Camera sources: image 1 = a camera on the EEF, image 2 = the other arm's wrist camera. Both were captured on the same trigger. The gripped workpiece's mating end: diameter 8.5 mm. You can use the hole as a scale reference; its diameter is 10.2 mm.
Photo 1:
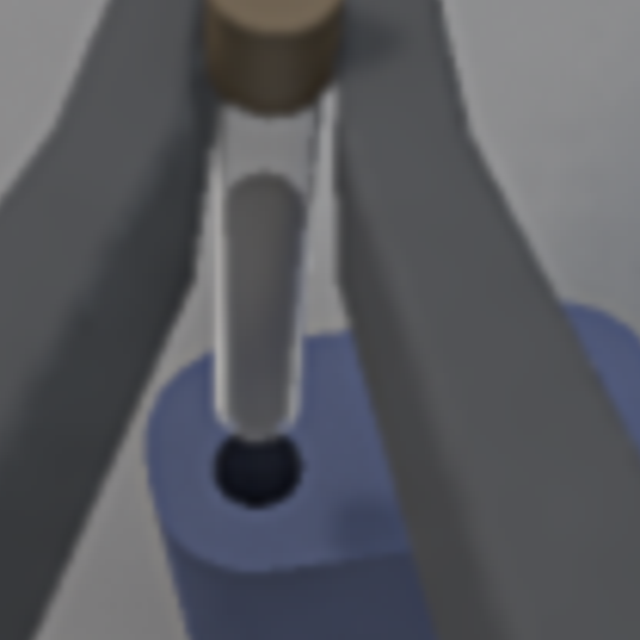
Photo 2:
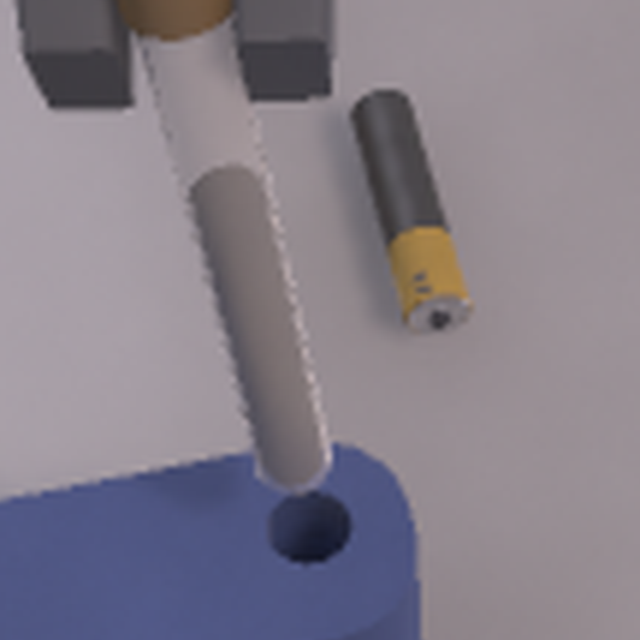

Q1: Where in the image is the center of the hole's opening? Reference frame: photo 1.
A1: (257, 467)
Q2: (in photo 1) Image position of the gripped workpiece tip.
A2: (256, 407)
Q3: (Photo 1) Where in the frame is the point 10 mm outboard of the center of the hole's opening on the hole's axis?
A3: (252, 428)
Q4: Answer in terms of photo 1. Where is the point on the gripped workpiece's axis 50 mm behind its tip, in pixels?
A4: (266, 174)
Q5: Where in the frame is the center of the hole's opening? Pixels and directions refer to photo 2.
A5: (309, 526)
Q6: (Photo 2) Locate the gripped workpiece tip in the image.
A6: (294, 466)
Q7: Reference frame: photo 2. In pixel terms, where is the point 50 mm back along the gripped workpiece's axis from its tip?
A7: (215, 147)
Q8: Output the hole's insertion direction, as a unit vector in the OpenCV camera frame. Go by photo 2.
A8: [-0.04, 0.57, 0.82]
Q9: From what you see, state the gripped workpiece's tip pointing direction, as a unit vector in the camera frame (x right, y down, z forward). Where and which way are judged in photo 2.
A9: [0.04, 0.60, 0.80]
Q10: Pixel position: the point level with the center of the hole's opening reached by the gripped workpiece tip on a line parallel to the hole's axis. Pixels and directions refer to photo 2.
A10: (303, 532)
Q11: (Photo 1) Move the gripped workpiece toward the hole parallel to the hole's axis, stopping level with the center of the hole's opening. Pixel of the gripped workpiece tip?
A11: (263, 461)
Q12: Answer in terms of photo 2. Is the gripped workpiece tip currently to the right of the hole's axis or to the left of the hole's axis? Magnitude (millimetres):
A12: Left, 0.7 mm
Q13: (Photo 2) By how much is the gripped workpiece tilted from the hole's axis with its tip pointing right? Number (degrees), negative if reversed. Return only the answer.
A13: 4
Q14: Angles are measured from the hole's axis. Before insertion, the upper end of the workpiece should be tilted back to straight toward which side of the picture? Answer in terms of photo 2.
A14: Right
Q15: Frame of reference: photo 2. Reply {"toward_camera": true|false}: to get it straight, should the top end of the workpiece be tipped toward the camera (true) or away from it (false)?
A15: {"toward_camera": true}
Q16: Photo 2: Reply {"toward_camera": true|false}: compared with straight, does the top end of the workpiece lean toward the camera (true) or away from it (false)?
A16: {"toward_camera": false}
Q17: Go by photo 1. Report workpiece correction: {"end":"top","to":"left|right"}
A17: {"end":"top","to":"left"}
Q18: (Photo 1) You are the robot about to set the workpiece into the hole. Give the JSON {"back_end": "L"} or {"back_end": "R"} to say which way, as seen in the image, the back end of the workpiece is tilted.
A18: {"back_end": "R"}
